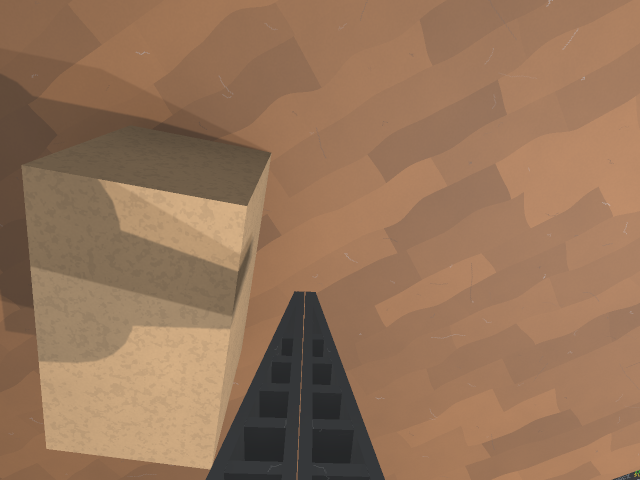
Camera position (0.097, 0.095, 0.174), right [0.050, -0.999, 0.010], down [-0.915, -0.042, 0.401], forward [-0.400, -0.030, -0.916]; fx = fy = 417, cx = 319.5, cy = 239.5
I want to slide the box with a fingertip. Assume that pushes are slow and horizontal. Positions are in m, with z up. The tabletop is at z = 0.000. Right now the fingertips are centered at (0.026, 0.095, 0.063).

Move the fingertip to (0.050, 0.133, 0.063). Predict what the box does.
It slides, and turns counterclockwise by about 20° (seen from above).

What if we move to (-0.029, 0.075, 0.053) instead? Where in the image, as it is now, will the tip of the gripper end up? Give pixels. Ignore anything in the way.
(351, 412)

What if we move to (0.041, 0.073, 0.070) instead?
(383, 276)

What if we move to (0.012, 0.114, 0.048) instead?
(251, 314)

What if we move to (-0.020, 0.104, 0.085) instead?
(266, 471)

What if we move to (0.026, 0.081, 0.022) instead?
(341, 251)

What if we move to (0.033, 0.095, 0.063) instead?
(305, 286)

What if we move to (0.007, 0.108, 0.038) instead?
(269, 311)
